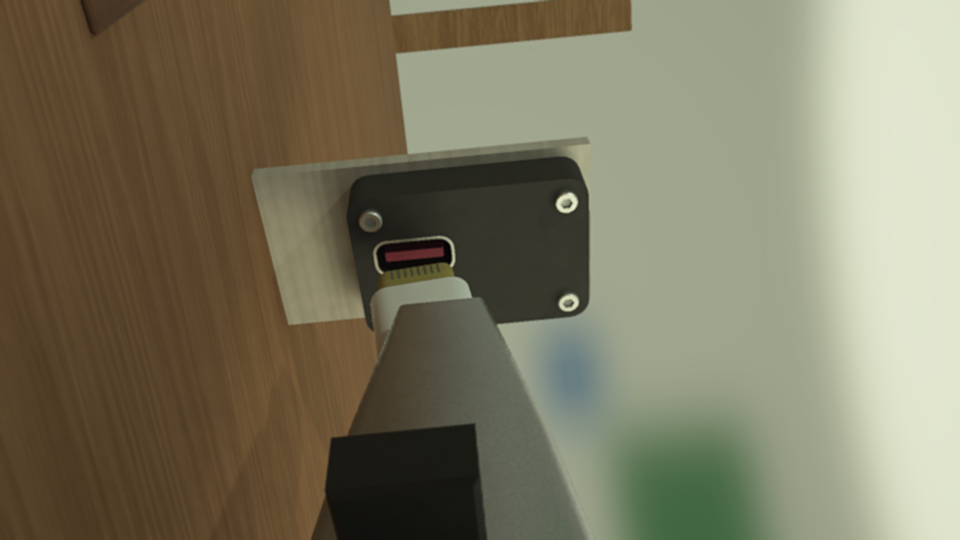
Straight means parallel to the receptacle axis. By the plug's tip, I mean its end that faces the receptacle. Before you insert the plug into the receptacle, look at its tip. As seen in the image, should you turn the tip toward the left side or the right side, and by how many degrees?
The right side, 7 degrees

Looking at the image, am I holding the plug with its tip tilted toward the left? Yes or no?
Yes
